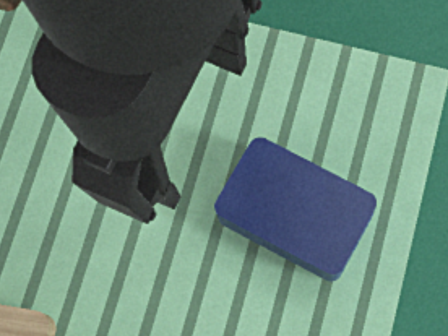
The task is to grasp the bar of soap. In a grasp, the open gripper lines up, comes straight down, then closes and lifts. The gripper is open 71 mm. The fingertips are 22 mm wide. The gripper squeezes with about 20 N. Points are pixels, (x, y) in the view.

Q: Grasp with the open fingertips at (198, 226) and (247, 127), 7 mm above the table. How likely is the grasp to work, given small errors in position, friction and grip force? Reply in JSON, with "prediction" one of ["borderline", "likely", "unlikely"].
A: {"prediction": "unlikely"}
